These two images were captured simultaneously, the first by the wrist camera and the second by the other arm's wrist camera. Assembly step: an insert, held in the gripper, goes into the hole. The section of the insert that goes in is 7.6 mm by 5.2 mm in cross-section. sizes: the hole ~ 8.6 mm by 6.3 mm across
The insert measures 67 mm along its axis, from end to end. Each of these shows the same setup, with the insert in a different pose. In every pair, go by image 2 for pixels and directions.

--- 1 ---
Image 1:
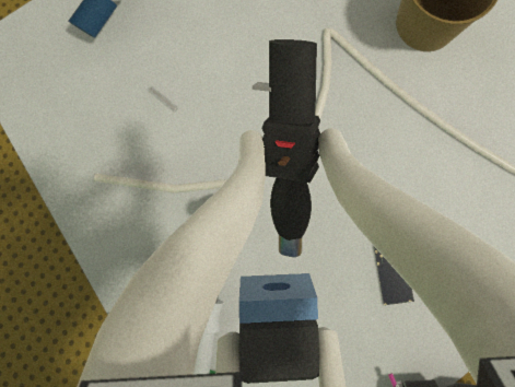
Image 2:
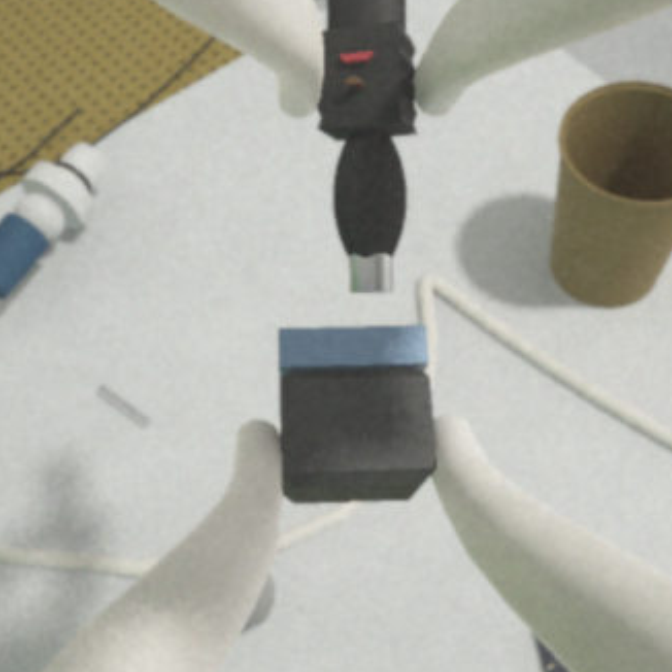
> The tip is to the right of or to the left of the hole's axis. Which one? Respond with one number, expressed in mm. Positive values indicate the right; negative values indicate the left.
4

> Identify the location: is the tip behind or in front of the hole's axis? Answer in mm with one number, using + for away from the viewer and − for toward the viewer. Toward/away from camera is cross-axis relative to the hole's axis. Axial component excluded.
2

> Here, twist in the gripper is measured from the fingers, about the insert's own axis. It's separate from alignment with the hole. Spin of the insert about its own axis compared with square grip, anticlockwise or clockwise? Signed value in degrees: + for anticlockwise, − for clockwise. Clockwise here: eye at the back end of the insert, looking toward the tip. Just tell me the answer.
-22

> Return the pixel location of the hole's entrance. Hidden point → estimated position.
(348, 346)

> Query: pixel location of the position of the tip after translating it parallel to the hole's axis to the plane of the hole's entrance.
(374, 348)

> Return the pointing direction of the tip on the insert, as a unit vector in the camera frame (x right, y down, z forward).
[0.02, 1.00, -0.05]

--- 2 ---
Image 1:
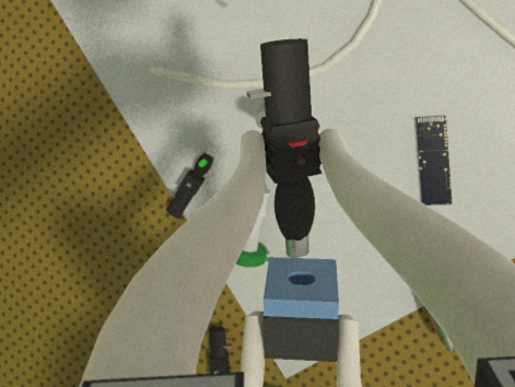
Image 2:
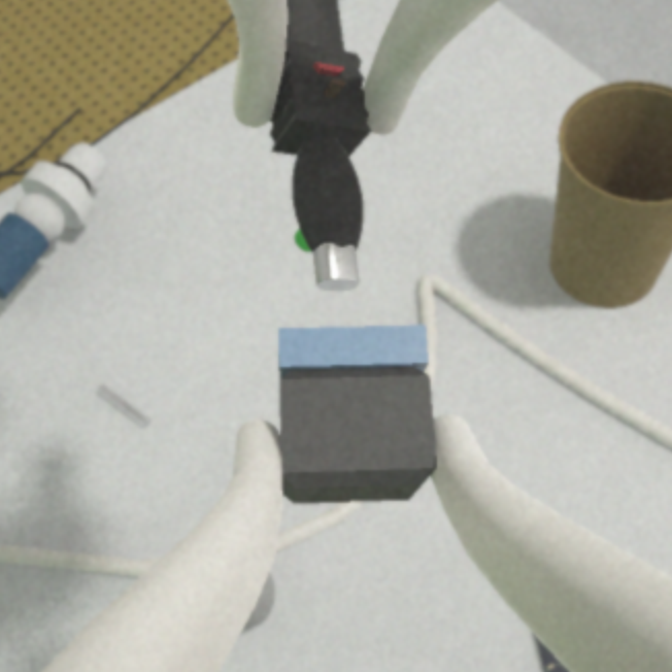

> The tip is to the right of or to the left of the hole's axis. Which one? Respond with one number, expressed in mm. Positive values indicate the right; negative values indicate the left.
-1

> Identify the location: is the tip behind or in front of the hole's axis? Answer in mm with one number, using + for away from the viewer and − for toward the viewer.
-1

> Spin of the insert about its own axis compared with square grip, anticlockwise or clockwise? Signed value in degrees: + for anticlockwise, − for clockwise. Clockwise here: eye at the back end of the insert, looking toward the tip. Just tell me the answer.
15

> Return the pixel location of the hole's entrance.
(348, 346)

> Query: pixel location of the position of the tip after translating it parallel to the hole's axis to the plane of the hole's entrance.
(340, 344)

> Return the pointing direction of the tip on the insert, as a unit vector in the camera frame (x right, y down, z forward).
[0.10, 0.92, -0.37]

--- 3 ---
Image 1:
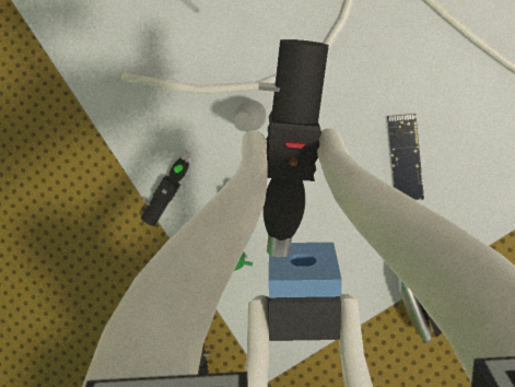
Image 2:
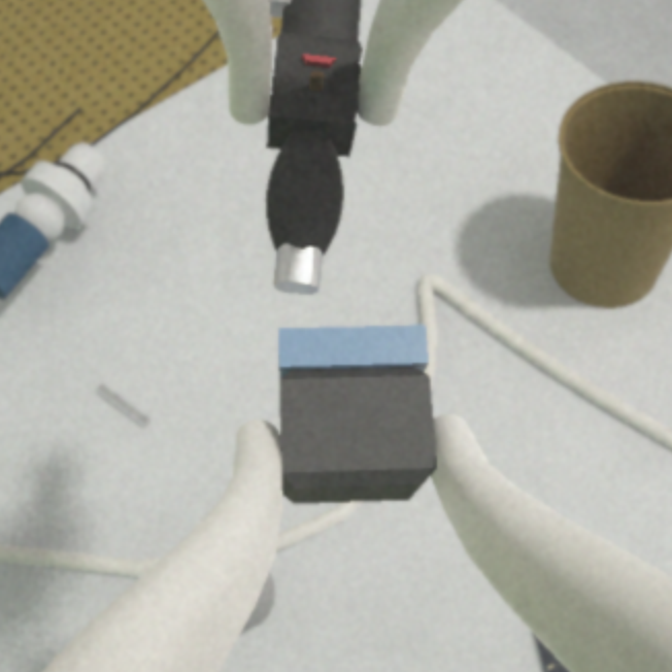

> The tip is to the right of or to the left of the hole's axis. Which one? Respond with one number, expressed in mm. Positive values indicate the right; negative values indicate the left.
-8

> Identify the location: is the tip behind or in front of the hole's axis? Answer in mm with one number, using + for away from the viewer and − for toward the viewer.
-7

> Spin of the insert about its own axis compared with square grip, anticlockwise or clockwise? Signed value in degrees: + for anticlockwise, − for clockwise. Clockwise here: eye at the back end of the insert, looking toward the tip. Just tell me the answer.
0

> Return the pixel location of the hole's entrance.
(348, 346)

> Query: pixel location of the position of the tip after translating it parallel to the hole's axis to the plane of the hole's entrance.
(297, 334)

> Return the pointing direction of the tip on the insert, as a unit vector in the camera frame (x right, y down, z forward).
[-0.07, 0.93, -0.35]

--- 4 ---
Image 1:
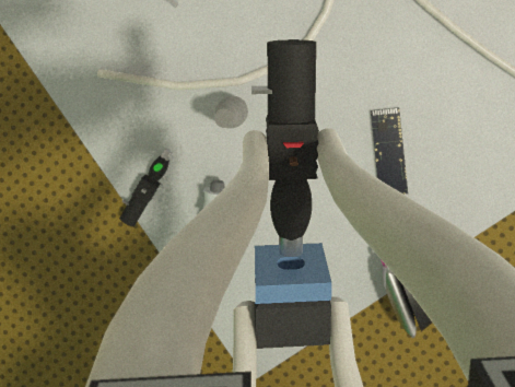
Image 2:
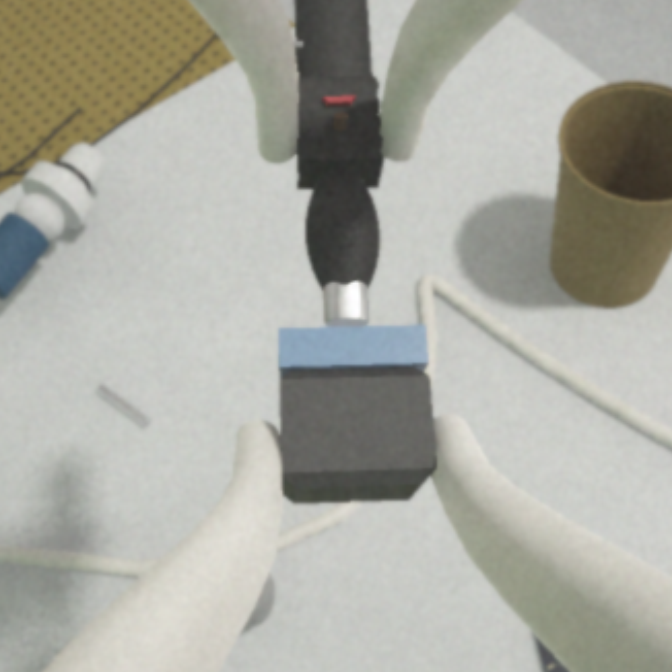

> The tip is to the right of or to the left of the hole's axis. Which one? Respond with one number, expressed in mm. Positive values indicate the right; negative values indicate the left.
0

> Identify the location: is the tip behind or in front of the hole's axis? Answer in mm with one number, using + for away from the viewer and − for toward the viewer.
0

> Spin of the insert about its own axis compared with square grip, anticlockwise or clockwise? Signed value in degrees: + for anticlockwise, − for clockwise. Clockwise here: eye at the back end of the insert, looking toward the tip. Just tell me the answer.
0

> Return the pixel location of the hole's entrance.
(348, 346)

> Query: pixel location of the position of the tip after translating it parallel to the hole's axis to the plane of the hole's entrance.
(348, 346)

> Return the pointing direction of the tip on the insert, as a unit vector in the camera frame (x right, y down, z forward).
[0.04, 0.94, -0.35]
